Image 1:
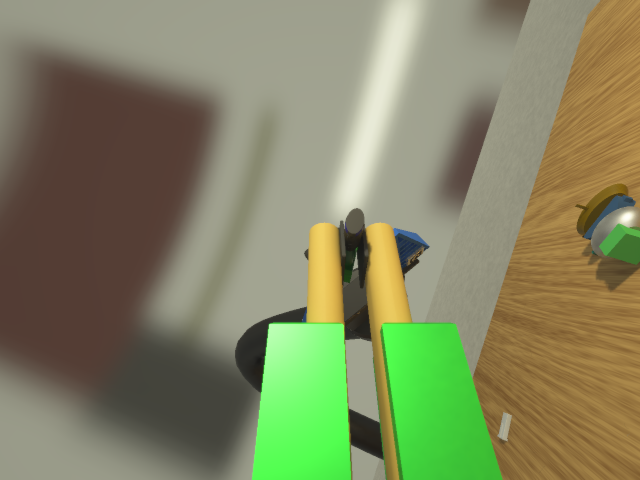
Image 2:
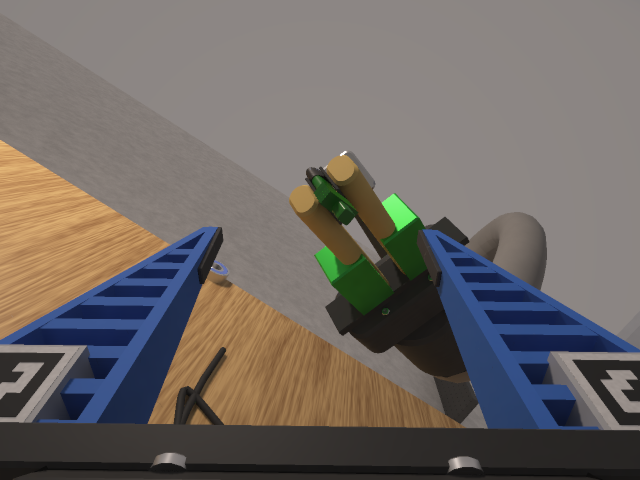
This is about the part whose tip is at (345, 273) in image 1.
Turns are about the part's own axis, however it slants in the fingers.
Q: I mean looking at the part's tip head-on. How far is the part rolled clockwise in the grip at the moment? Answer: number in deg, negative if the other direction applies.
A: -14.1

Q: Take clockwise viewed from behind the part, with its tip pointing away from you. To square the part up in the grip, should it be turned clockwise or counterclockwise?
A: counterclockwise

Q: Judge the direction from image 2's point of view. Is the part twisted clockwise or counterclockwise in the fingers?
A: counterclockwise

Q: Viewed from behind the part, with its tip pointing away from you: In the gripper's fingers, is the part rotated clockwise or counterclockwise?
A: clockwise
